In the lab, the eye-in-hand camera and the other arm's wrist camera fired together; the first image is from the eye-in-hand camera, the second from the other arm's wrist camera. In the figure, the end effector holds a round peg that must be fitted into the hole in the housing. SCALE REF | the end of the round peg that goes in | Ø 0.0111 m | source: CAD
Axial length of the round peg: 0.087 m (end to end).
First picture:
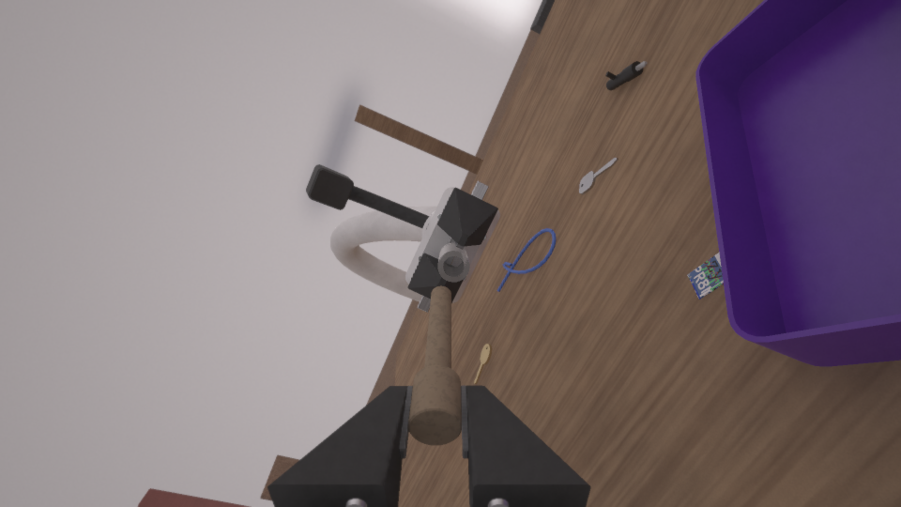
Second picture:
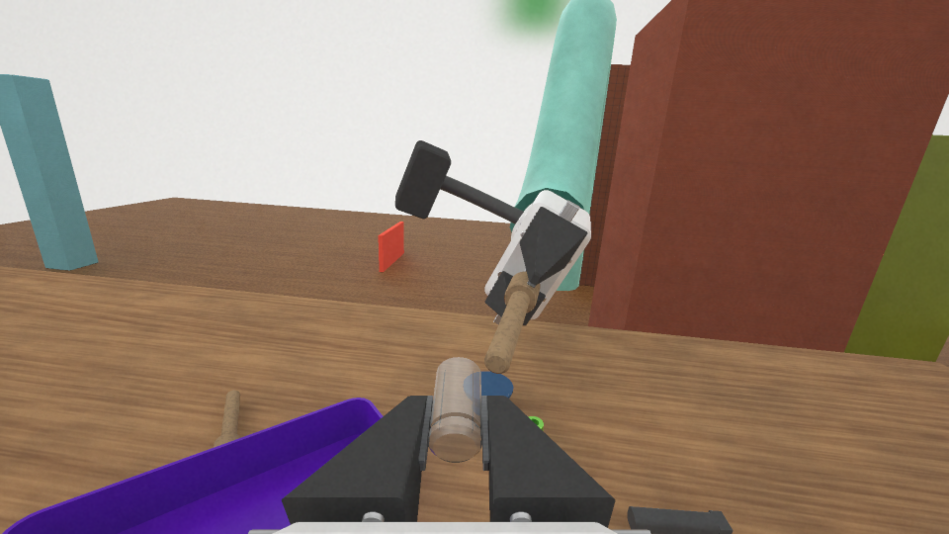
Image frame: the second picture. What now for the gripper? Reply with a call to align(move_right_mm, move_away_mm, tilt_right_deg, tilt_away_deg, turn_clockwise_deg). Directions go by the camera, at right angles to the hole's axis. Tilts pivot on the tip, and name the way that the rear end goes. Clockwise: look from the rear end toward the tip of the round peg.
align(-15.5, 0.0, -15, -7, 0)
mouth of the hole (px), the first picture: [453, 266]
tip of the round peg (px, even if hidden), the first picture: [441, 293]
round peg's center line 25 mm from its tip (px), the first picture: [440, 320]
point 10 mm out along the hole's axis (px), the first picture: [453, 270]
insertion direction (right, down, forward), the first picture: [0.00, -0.18, 0.98]
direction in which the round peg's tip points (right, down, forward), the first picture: [0.00, -0.45, 0.89]
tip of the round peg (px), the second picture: [496, 364]
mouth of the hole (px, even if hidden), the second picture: [458, 374]
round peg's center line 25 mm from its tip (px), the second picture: [507, 334]
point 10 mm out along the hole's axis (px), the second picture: [459, 358]
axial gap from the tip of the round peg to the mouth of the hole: 6 mm
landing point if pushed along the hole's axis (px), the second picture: [497, 374]
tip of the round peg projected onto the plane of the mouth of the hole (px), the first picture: [441, 290]

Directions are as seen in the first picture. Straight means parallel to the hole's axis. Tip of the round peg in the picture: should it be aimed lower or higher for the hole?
lower

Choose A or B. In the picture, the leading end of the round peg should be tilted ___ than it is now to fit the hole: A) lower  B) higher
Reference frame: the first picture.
A
